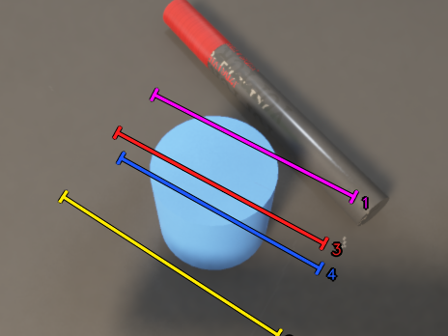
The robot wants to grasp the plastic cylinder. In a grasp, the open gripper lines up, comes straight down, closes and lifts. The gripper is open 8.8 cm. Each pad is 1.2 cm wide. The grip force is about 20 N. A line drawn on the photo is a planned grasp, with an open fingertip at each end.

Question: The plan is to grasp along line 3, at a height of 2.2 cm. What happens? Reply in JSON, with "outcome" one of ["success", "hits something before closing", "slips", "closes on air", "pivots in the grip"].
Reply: {"outcome": "success"}
